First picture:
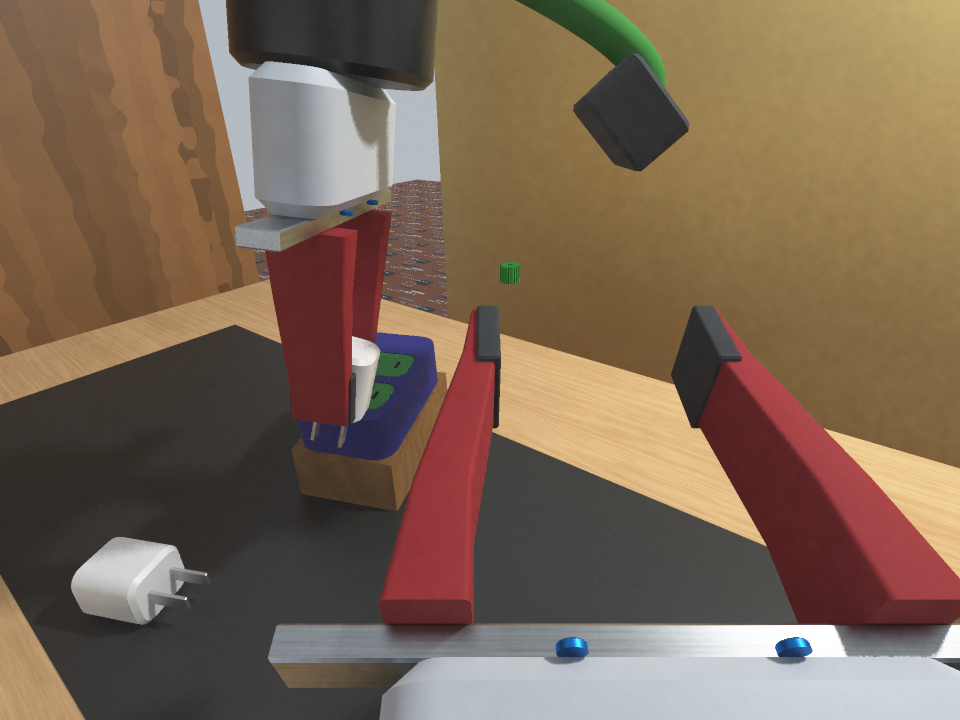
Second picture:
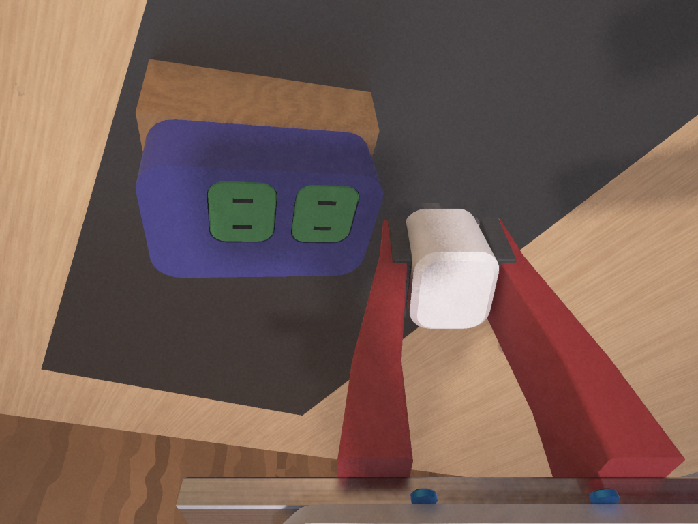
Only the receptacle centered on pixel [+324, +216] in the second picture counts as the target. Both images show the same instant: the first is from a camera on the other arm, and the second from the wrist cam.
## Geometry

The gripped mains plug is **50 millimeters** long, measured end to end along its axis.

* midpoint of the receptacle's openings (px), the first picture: (364, 393)
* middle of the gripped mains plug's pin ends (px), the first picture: (327, 440)
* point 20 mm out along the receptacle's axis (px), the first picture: (357, 361)
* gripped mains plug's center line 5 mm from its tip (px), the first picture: (329, 431)
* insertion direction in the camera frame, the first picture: [0.05, 0.85, 0.53]
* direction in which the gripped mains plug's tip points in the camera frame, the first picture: [-0.26, 0.88, 0.39]
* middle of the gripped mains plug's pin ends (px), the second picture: (428, 219)
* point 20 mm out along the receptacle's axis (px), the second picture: (332, 256)
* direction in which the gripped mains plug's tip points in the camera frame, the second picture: [0.00, -0.54, 0.84]
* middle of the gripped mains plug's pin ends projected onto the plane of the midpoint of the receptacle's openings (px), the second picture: (426, 214)
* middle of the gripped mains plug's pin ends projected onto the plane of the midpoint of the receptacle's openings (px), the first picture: (329, 445)
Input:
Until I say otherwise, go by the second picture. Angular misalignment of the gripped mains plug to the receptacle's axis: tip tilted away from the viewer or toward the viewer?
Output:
away
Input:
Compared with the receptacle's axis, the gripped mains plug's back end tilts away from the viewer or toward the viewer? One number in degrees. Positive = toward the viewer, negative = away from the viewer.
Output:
19
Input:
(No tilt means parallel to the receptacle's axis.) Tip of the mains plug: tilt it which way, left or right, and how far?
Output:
5° to the left
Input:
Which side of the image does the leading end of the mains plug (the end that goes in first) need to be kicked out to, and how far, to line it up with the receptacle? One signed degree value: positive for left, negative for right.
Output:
5°
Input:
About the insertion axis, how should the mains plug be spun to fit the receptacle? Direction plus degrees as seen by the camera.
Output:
CW 10°
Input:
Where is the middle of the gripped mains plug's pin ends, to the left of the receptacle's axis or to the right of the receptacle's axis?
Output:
right
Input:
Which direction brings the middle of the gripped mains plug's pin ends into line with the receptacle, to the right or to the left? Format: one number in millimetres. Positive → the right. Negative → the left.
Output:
-37.5
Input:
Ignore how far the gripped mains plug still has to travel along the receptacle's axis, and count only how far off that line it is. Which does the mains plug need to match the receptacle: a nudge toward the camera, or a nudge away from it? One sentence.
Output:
It needs a nudge toward the camera.
